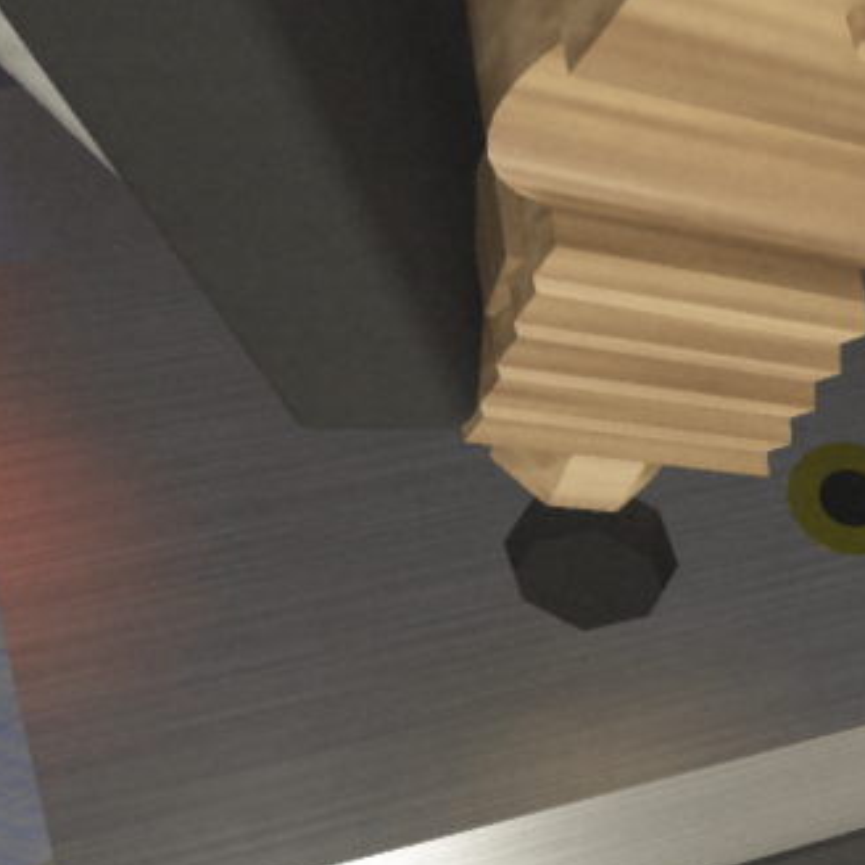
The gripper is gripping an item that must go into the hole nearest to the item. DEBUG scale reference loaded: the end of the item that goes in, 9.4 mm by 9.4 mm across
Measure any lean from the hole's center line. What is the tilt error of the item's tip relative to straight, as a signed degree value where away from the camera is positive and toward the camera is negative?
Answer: -6°

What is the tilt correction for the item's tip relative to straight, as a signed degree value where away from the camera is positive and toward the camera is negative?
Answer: +6°

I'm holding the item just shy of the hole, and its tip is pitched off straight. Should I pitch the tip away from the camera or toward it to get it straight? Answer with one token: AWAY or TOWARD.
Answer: AWAY

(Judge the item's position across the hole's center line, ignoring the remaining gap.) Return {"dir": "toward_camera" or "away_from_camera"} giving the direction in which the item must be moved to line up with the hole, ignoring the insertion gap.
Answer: {"dir": "away_from_camera"}

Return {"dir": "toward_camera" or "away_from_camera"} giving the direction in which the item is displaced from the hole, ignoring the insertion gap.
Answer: {"dir": "toward_camera"}

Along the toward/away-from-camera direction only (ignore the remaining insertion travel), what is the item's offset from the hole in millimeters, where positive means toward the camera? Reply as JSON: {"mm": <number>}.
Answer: {"mm": 3.4}

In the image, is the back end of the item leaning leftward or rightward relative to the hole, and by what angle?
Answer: Rightward, 15°

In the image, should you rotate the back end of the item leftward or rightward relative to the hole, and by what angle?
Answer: Leftward, 15°

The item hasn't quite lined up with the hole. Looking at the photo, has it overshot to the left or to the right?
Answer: It has overshot to the left.
